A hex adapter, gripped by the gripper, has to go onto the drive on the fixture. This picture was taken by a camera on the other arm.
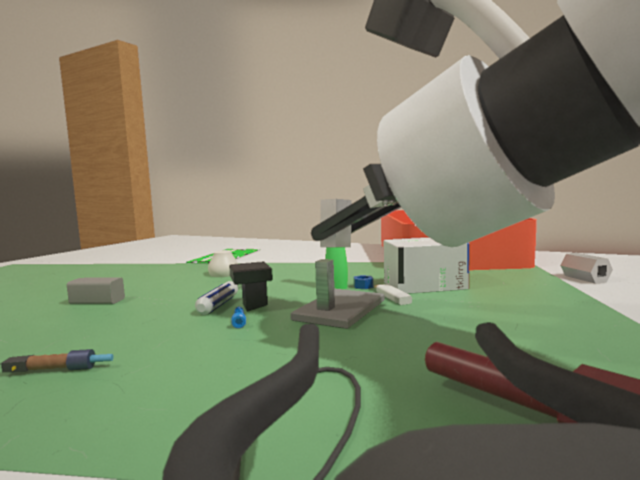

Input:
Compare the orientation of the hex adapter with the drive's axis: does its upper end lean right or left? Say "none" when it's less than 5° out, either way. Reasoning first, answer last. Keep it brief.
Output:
Lower end at (335, 247)
30 mm back along its center line: (335, 202)
If it were straight, that would be at (333, 202)
The difference has a component of 2.0 px right
At about 1.52 px/mm, that's 2.0 / 1.52 = 1.3 mm
Its upper end leans asin(1.3 / 30) = 2° that way, so its lower end points left
=> none
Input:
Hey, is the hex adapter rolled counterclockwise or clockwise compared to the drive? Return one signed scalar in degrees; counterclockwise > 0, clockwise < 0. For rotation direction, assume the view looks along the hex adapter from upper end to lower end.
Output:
-2
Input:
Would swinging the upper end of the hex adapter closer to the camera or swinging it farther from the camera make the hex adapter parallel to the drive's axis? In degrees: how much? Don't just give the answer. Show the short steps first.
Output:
If it were straight, the hex adapter would be seen about 81° from end-on
It's seen about 90° from end-on
Its upper end leans 90 - 81 = 9° farther from the camera, so its lower end points closer to the camera
=> Closer, 9°
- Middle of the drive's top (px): (324, 260)
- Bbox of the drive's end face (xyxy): [314, 258, 333, 262]
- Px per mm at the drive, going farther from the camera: 0.3
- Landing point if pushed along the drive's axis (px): (335, 259)
